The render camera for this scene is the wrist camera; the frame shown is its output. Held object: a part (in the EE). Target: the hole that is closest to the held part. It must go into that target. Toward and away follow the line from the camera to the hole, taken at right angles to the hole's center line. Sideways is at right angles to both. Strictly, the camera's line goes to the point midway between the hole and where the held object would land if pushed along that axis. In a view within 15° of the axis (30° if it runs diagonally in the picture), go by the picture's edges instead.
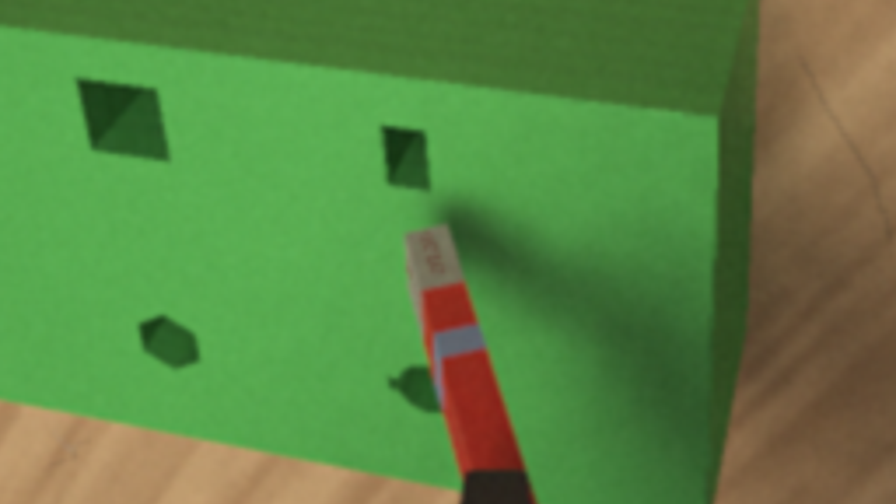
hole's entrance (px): x=405, y=160
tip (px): x=427, y=256
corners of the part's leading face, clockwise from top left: x=404, y=232, x=446, y=224, x=449, y=278, x=407, y=287
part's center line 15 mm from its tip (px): x=461, y=370
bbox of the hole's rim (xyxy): [380, 126, 430, 193]
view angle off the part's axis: 45°
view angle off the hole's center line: 43°
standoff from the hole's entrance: 7 mm
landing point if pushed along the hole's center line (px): x=449, y=209
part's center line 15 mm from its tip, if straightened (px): x=373, y=368
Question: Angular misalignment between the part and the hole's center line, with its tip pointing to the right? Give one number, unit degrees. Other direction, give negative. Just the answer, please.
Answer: -29
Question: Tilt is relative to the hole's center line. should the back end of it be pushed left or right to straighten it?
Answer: left
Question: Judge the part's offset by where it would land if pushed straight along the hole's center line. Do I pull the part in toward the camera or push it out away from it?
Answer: Pull it in toward the camera, 3 mm.
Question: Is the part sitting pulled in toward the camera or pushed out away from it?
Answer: Pushed out away from the camera, 3 mm.
